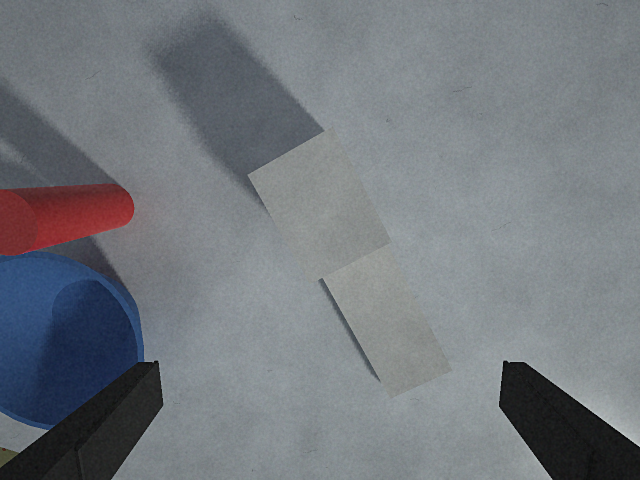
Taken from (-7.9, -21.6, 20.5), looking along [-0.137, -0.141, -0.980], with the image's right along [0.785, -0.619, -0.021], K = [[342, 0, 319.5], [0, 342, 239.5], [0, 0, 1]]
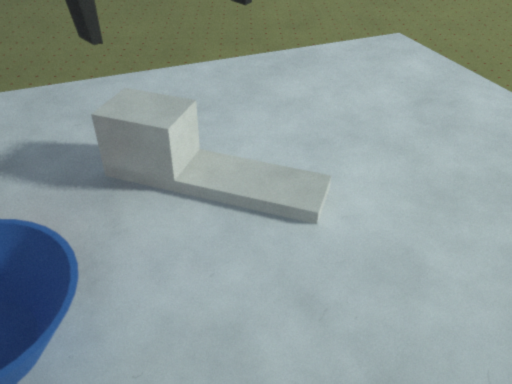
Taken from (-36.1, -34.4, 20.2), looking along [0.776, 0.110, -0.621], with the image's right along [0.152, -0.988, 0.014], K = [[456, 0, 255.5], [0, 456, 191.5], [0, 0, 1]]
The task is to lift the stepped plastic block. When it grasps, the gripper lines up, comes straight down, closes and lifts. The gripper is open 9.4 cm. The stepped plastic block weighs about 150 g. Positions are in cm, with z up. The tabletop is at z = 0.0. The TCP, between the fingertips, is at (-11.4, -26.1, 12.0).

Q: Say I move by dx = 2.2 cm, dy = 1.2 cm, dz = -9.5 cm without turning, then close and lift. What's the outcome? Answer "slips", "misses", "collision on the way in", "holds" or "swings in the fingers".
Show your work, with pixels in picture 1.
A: Open fingertips: (258, 238) and (434, 236)
Their height above the table: 2.5 cm
Way in: clear.
The fingers overlap it by 2.7 cm from their tips.
Width at the pads: 4.8 cm
Once gripped, the pads press on it about 15° from head-on.
Weight: about 150 g
Center of mass: (339, 236), 0.1 cm horizontally from the middle of where it's gripped
The pads can hold that.
Answer: holds

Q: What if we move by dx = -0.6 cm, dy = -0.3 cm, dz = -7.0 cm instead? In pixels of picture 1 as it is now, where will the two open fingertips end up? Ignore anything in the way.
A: (225, 307) and (420, 307)

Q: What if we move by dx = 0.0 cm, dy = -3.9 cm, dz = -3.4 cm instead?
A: (270, 401) and (511, 402)

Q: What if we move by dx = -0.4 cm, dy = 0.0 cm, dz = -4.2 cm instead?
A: (204, 324) and (439, 324)
